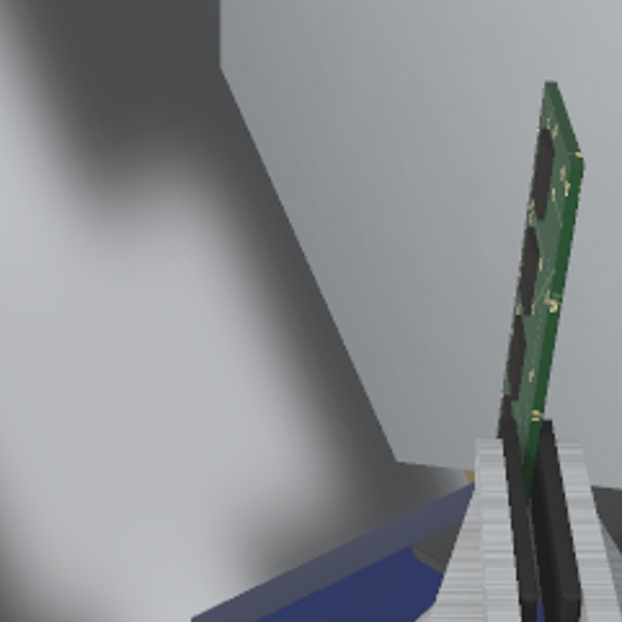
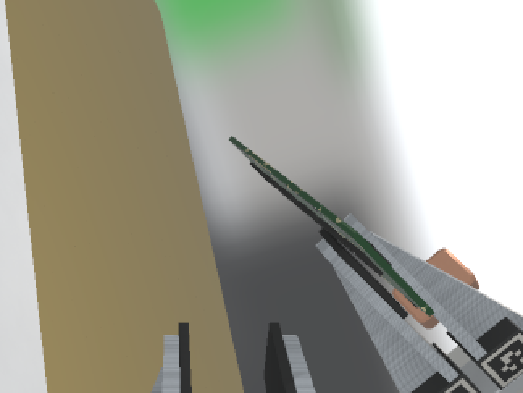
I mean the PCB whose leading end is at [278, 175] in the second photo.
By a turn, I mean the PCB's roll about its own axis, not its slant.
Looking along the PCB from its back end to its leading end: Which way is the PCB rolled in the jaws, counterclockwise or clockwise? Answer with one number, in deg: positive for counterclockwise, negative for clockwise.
-4
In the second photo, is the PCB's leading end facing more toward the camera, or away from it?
Toward
